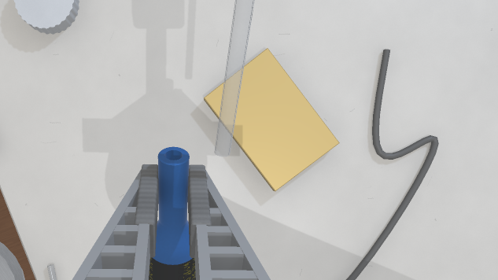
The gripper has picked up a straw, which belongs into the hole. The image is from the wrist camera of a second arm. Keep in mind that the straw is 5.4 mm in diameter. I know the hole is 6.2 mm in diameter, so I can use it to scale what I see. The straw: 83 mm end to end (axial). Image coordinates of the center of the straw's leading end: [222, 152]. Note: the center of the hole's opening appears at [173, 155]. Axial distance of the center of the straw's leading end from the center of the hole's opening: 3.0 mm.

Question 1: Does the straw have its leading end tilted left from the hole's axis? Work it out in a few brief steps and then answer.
Leading end at [222, 152]
30 mm back along its center line: [234, 69]
If it were straight, that would be at [229, 71]
The difference has a component of 4.9 px right
At about 3.28 px/mm, that's 4.9 / 3.28 = 1.5 mm
Its rear end leans asin(1.5 / 30) = 3° that way, so its leading end points left
=> yes
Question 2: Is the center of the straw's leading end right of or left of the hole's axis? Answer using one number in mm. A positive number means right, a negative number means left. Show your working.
Leading end at [222, 152], hole at [173, 155]
Gap along the axis ≈ 3.0 mm
Pushed straight in, it lands at [221, 159]
Its miss has a component of 48.0 px right
Scale that way ≈ 2.84 px/mm
Offset = 48.0 / 2.84 = 16.9 mm
=> +16.9
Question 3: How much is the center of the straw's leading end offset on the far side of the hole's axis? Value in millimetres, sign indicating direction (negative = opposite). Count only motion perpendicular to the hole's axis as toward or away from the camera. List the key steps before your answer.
Leading end at [222, 152], hole at [173, 155]
Gap along the axis ≈ 3.0 mm
Pushed straight in, it lands at [221, 159]
Its miss has a component of 2.2 px closer to the camera
Scale that way ≈ 1.65 px/mm
Offset = 2.2 / 1.65 = 1.3 mm
=> -1.3
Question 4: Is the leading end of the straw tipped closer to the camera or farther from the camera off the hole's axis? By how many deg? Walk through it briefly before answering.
If it were straight, the straw would be seen about 55° from end-on
It's seen about 59° from end-on
Its rear end leans 59 - 55 = 4° farther from the camera, so its leading end points closer to the camera
=> closer, 4 degrees
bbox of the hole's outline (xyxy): [165, 150, 182, 160]
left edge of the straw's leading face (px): [214, 152]
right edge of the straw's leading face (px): [229, 153]
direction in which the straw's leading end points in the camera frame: [-0.07, 0.79, 0.61]
